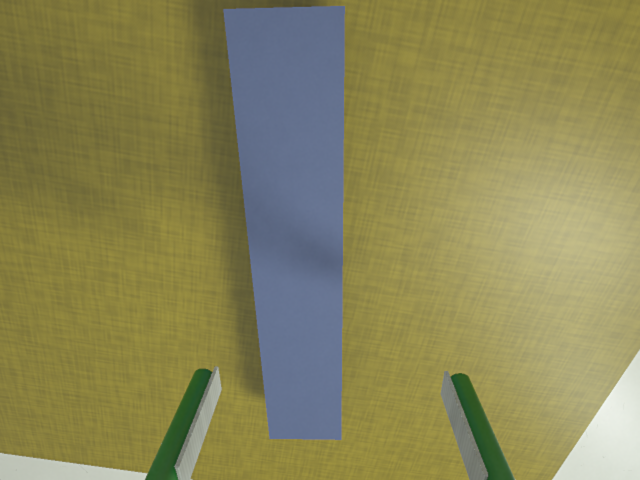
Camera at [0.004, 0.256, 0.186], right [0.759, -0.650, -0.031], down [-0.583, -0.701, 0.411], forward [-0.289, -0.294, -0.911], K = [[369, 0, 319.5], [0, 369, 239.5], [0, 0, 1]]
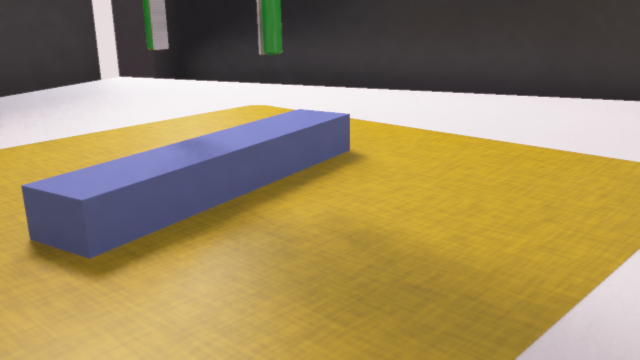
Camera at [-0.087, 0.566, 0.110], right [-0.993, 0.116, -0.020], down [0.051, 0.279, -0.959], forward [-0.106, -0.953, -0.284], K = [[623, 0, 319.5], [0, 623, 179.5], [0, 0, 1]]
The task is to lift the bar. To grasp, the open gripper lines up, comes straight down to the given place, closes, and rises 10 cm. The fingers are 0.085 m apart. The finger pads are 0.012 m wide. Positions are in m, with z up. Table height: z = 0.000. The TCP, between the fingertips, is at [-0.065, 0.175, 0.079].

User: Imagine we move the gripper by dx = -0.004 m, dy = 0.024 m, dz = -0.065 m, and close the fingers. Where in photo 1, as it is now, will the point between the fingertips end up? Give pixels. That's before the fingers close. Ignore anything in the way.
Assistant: [296, 263]

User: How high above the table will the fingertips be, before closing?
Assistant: 0.014 m

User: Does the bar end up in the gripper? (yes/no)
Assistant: yes

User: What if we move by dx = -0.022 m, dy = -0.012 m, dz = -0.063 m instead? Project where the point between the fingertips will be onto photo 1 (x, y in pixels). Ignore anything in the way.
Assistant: [314, 326]

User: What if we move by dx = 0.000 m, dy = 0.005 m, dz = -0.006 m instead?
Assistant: [321, 360]

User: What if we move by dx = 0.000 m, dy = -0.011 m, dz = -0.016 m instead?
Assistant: [346, 367]

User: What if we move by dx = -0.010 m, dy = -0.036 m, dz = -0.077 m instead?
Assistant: [356, 327]

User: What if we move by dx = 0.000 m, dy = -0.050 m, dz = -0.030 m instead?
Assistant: [395, 394]

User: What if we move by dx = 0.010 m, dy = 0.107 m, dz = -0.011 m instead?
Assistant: [135, 139]

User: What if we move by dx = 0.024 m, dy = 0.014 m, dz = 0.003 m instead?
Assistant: [357, 330]

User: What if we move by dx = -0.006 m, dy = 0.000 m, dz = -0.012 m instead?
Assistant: [319, 364]
